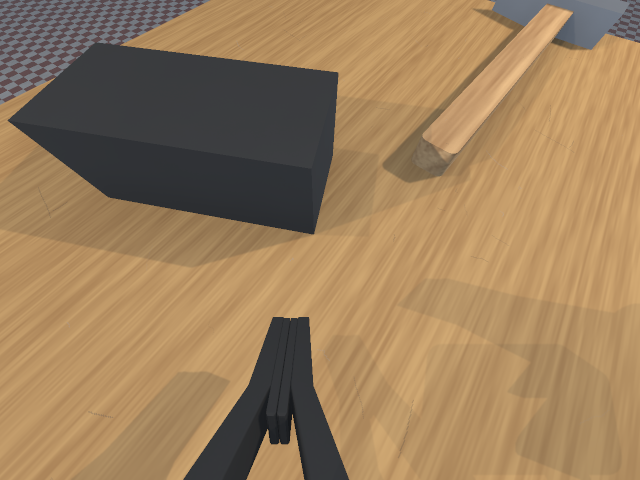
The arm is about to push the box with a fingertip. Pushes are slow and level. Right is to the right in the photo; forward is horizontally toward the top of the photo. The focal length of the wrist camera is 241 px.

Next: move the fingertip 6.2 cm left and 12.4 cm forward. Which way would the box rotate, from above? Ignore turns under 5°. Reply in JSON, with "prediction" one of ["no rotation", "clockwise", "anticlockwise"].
{"prediction": "anticlockwise"}

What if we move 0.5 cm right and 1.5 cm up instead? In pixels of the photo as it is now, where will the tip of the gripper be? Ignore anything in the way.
(302, 325)
